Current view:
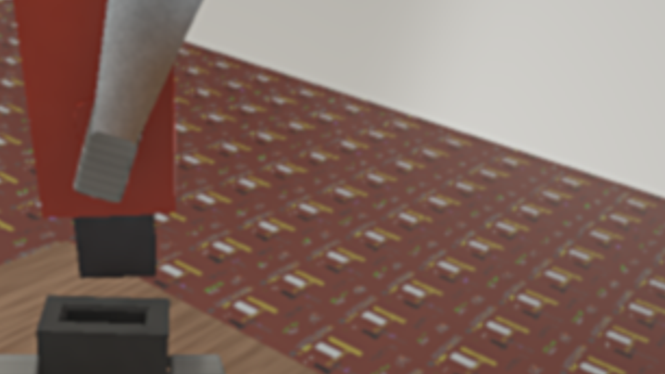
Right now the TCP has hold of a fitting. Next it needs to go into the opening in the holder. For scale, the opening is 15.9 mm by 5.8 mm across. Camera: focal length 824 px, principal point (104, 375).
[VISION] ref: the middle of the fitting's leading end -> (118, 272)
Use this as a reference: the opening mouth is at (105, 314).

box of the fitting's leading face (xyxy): [81, 266, 155, 278]
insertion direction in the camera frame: [0.01, 0.84, 0.54]
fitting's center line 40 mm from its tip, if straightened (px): (118, 39)
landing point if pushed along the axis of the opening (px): (118, 325)
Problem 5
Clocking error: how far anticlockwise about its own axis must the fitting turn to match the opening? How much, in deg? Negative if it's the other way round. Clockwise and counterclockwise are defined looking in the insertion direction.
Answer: 0
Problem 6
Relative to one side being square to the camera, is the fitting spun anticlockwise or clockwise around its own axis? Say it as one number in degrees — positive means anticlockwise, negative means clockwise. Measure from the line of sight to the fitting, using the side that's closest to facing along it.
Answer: -6
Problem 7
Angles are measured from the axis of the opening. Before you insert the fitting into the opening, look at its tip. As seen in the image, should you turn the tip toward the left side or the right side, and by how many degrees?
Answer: The left side, 4 degrees
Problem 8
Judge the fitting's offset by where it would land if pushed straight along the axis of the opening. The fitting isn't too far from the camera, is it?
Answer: No, it isn't.
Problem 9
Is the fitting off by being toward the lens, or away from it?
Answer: Toward the lens, 5 mm.
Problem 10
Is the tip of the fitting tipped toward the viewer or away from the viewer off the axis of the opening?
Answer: away
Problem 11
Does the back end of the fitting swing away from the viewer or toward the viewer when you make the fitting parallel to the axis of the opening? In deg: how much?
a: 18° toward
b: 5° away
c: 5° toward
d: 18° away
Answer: b
